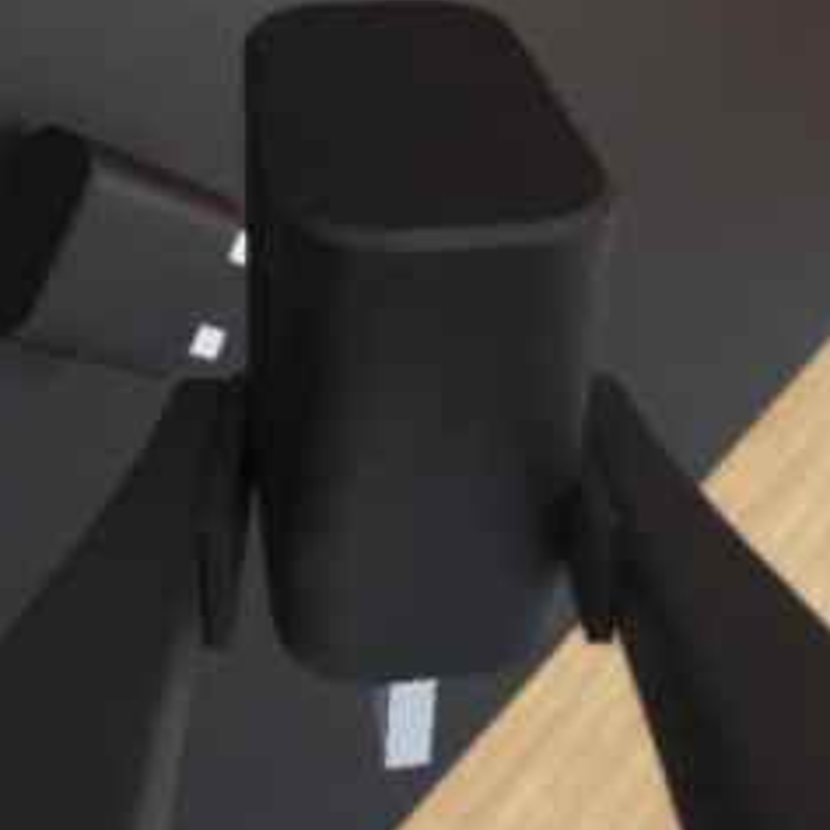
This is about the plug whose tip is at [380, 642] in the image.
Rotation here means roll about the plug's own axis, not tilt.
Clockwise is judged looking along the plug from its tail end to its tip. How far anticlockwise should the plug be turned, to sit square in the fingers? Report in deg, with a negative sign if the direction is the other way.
-8
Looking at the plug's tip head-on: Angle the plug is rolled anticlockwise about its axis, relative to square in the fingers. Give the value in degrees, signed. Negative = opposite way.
-8
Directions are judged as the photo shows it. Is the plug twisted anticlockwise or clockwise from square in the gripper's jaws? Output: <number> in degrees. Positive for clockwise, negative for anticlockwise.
-8
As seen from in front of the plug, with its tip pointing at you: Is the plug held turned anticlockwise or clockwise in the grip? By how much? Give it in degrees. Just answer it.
clockwise, 8 degrees
